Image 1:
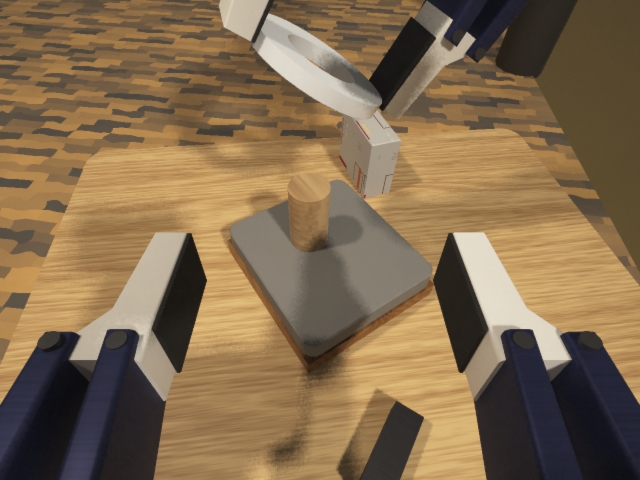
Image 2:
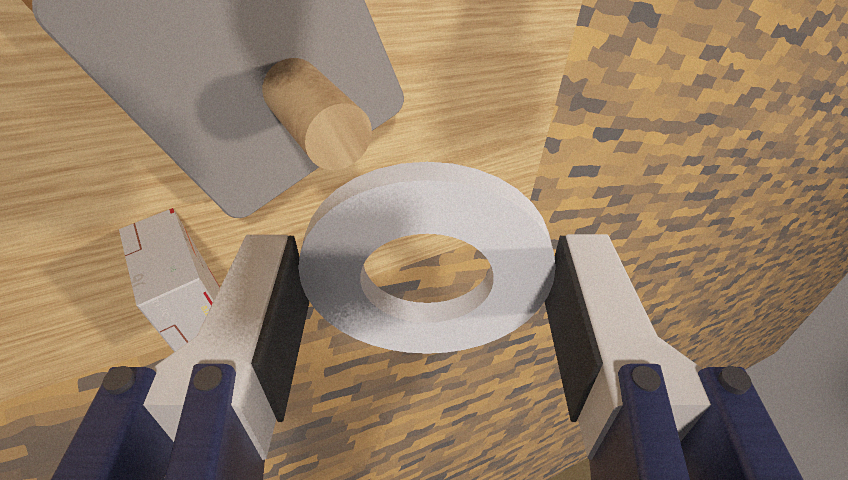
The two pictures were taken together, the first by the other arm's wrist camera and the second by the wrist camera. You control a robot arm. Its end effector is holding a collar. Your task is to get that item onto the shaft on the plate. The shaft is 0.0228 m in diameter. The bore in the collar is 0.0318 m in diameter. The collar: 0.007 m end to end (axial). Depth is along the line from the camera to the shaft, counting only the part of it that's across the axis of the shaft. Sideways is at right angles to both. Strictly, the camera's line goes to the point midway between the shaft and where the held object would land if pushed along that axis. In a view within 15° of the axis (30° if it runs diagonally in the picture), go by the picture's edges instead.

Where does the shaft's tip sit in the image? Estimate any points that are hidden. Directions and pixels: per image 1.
[309, 186]
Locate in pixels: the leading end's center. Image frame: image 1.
[314, 73]
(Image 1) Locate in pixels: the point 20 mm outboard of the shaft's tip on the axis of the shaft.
[309, 156]
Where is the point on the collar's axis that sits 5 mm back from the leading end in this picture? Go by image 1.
[320, 62]
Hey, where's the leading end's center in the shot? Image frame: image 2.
[427, 262]
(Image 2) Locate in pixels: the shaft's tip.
[339, 138]
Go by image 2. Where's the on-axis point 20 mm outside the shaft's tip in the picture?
[367, 167]
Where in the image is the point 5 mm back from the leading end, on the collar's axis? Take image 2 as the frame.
[427, 277]
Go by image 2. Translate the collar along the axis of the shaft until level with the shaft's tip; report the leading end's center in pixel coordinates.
[332, 155]
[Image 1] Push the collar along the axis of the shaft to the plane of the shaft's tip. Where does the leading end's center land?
[312, 179]
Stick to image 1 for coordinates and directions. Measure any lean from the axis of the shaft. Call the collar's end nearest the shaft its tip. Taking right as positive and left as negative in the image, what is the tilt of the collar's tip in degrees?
-30.1°
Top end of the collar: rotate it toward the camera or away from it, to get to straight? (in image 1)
Toward
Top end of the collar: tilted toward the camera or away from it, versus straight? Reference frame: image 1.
Away
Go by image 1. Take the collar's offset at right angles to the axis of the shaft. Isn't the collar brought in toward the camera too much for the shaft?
No
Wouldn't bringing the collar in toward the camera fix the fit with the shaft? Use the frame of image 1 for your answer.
Yes
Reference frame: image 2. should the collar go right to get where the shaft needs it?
yes
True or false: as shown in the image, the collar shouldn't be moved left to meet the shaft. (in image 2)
True
